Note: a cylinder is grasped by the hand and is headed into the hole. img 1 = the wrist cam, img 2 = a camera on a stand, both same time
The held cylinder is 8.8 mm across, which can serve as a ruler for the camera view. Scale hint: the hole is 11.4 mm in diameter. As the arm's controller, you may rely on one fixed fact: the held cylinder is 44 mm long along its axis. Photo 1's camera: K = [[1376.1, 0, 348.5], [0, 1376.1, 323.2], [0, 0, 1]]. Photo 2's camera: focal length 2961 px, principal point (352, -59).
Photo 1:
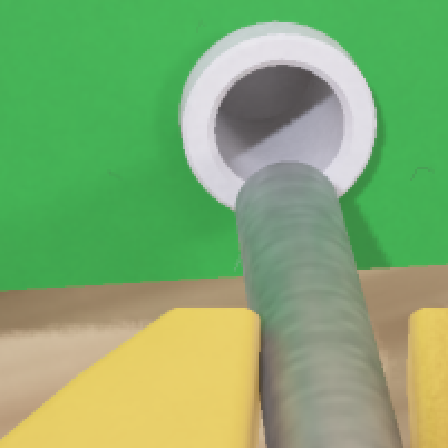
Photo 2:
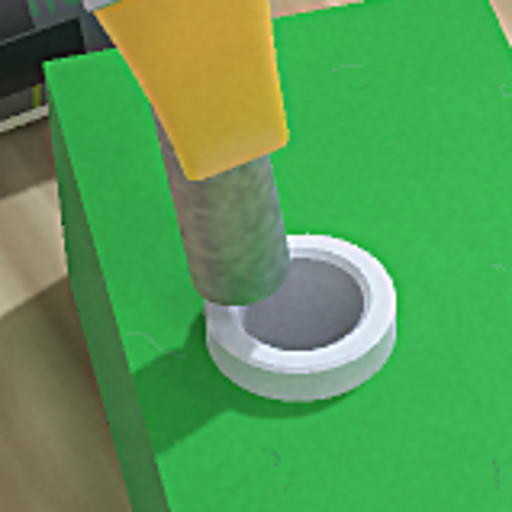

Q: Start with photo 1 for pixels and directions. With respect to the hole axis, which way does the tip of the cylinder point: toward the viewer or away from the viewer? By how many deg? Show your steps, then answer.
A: Tip at (287, 207)
30 mm back along its center line: (330, 427)
If it were straight, that would be at (347, 387)
The difference has a component of 33.6 px away from the viewer
At about 12.74 px/mm, that's 33.6 / 12.74 = 2.6 mm
Its rear end leans asin(2.6 / 30) = 5° that way, so its tip points toward the viewer
So: Toward, 5°
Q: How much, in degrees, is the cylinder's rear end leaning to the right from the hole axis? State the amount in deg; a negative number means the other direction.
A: -4
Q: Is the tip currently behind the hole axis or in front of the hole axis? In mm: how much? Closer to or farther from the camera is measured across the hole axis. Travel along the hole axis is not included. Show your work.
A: Photo 1: tip at (287, 207), hole at (281, 131)
Photo 2: tip at (241, 269), hole at (299, 298)
Let g be the gap along the axis, d the offset away from photo 1's camera, and s the offset to the right in photo 1
s ≈ -1.7 mm
In photo 1 it looks 6.2 mm out along the axis: 0.36 g + 0.93 d + 0.02 s = 6.2
In photo 2 it looks 2.8 mm out along the axis: 0.69 g - 0.36 d - 0.62 s = 2.8
Solving: g = 5.0 mm, d = 4.8 mm
So: Behind, 4.8 mm
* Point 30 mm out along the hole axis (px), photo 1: (338, 285)
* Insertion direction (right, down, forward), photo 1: [-0.17, -0.47, 0.87]
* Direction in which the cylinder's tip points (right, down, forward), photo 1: [-0.13, -0.56, 0.82]
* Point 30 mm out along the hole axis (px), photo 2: (287, 41)
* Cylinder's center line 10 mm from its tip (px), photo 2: (222, 186)
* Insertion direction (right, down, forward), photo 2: [0.02, 0.77, 0.63]
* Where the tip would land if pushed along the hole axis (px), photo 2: (243, 309)
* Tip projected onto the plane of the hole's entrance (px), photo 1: (279, 185)
